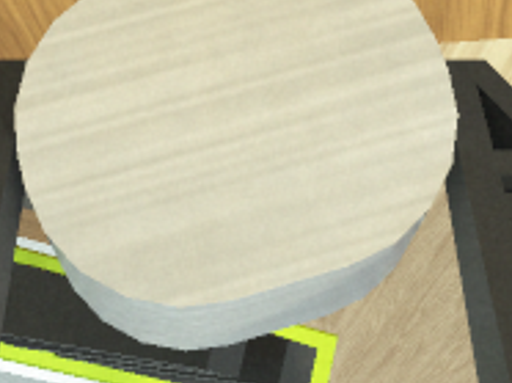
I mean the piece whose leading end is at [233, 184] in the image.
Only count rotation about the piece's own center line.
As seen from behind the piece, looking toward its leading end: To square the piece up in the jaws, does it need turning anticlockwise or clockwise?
Clockwise
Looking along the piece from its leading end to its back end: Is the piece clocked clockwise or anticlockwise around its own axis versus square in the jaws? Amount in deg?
16.6 degrees clockwise
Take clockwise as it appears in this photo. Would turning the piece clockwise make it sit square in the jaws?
Yes
